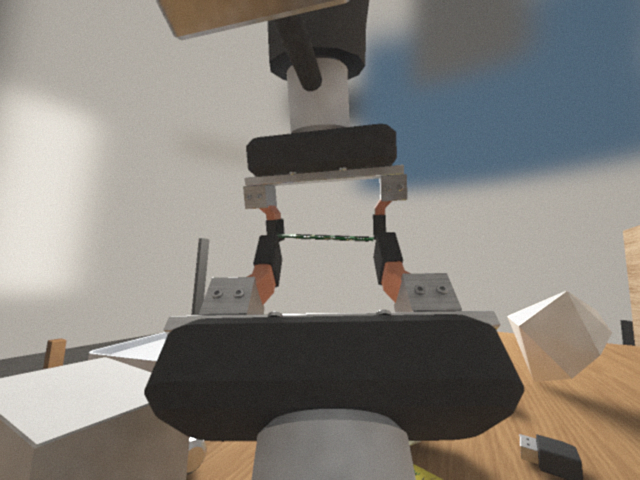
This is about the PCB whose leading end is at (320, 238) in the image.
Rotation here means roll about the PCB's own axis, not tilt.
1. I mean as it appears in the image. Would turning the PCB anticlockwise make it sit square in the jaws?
yes

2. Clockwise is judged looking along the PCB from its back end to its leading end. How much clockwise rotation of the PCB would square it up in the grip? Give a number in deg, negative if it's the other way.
+4

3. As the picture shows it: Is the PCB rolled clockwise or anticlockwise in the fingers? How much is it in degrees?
4° clockwise
